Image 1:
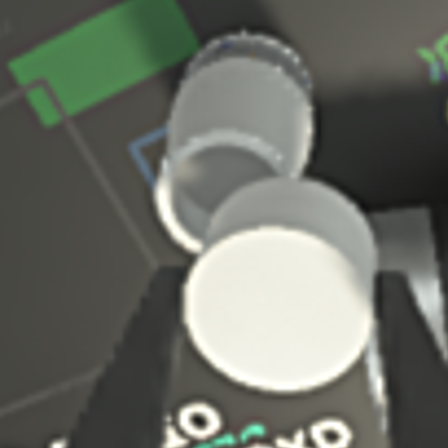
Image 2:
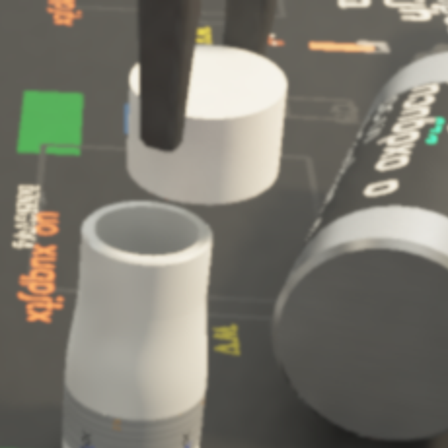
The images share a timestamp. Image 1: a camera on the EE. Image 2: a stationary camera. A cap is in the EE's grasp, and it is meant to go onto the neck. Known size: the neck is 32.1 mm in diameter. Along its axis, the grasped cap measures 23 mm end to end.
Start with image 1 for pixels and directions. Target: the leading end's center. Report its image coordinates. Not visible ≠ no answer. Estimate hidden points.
(289, 255)

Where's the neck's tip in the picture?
(226, 198)

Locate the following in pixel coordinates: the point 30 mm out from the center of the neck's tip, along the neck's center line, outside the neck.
(213, 264)

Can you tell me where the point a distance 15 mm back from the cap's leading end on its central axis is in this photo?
(281, 291)

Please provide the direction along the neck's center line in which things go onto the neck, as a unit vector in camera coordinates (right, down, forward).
[0.06, -0.51, 0.86]

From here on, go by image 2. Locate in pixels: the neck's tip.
(147, 230)

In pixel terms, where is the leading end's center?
(202, 166)

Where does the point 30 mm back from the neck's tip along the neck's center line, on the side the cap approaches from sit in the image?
(155, 118)

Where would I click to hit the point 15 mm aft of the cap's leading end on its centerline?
(205, 112)

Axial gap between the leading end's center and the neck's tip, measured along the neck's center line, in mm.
13.3 mm

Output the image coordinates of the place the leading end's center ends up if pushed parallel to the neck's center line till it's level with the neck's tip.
(197, 214)

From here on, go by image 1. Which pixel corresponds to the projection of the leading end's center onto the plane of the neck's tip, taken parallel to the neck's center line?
(291, 227)

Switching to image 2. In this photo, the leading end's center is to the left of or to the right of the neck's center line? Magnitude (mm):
12.1 mm right

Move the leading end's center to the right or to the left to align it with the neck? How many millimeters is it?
12.1 mm left

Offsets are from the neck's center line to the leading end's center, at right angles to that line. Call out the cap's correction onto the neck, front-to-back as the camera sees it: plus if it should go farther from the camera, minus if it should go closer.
-10.9 mm

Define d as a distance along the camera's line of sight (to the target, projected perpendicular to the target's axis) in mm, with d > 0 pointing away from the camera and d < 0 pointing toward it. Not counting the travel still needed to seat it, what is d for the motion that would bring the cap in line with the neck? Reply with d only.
-10.9

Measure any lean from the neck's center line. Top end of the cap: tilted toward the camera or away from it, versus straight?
Toward

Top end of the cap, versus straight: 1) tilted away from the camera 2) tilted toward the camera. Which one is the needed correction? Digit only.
1

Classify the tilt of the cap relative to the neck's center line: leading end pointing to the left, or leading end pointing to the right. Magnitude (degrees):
1 degree right
